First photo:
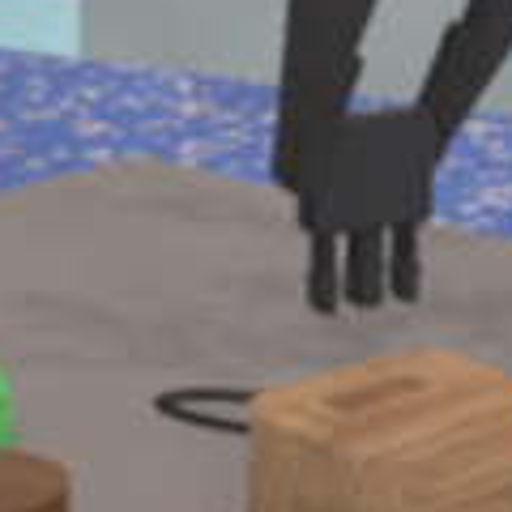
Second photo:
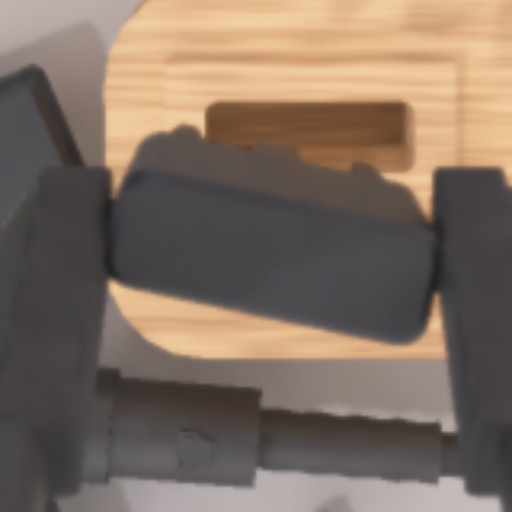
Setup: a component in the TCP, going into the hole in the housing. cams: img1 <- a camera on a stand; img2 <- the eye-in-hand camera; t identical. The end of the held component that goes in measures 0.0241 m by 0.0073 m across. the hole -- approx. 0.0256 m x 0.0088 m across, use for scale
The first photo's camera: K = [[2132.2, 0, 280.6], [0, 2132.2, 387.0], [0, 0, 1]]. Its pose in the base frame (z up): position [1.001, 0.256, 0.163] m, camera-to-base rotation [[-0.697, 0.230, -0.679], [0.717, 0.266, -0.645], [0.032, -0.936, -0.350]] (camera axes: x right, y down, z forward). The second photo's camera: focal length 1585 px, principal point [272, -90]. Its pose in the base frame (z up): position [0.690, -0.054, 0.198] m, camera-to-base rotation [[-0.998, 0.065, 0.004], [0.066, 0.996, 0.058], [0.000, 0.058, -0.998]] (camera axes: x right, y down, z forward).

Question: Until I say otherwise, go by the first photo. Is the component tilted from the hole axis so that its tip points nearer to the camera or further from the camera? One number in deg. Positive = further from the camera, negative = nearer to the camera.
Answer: -2
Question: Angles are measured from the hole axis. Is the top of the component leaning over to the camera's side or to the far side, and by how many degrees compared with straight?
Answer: To the far side, 2 degrees.
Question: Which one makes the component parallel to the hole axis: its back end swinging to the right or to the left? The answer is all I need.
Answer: Right
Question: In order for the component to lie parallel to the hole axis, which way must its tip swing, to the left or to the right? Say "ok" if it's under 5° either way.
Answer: ok
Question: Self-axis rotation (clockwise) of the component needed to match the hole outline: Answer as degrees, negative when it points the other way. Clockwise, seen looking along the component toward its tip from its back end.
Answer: -12
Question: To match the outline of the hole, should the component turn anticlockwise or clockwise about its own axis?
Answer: Anticlockwise
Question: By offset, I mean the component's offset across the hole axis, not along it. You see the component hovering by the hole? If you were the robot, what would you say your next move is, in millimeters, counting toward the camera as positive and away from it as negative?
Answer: -3.5 mm
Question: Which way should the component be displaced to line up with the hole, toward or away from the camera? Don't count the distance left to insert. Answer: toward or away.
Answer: away
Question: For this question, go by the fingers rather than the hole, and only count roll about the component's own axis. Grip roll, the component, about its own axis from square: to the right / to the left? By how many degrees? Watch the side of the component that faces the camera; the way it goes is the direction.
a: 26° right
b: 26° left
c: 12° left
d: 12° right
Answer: c
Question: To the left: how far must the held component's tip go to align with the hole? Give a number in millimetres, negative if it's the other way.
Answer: -3.3
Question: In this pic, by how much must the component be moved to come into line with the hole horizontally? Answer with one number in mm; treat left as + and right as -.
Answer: -3.3 mm
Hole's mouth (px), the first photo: [374, 393]
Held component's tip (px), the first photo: [363, 305]
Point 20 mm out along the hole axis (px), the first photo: [379, 301]
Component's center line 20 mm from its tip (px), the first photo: [365, 208]
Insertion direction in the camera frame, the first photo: [-0.03, 0.94, 0.35]
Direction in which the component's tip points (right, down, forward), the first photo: [-0.01, 0.95, 0.31]
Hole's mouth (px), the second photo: [310, 137]
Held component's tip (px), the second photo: [269, 176]
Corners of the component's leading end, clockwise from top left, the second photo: [179, 122], [375, 164], [360, 230], [164, 188]
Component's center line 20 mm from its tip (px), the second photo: [271, 214]
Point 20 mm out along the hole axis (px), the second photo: [314, 174]
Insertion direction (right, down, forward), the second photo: [0.00, -0.06, 1.00]
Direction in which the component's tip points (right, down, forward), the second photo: [-0.01, -0.01, 1.00]
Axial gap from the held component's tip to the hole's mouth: 20.2 mm
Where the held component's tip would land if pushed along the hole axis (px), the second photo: [270, 138]
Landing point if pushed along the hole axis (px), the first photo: [358, 398]
